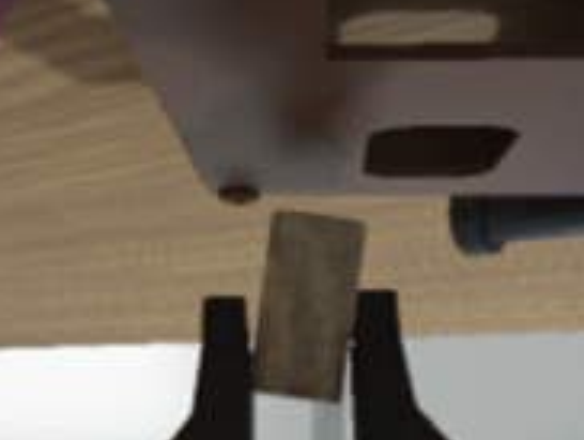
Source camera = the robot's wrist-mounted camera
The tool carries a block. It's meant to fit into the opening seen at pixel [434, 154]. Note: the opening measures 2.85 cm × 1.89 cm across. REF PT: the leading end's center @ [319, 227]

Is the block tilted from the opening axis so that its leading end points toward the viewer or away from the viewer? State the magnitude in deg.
toward, 1°

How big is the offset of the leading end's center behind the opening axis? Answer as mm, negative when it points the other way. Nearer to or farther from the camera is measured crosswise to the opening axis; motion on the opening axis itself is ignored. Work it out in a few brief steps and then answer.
Leading end at [319, 227], opening at [434, 154]
Gap along the axis ≈ 7.1 mm
Pushed straight in, it lands at [319, 178]
Its miss has a component of 21.4 px away from the viewer
Scale that way ≈ 1.64 px/mm
Offset = 21.4 / 1.64 = 13.0 mm
Answer: +13.0

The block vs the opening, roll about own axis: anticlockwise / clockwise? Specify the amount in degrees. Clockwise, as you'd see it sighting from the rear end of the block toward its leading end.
clockwise, 1°

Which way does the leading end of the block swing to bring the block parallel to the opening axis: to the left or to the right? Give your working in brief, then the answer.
Leading end at [319, 227]
20 mm back along its center line: [299, 361]
If it were straight, that would be at [317, 362]
The difference has a component of 17.9 px to the left
At about 6.57 px/mm, that's 17.9 / 6.57 = 2.7 mm
Its rear end leans asin(2.7 / 20) = 8° that way, so its leading end points to the right
Answer: left

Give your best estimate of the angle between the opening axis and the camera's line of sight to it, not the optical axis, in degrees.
77°

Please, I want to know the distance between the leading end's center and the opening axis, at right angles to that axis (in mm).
20.7 mm
